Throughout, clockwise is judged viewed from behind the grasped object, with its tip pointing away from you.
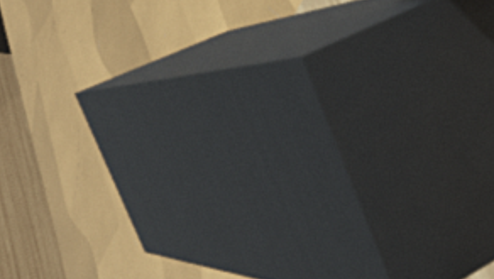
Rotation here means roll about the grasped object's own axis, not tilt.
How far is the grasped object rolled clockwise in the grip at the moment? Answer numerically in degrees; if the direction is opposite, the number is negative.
-23
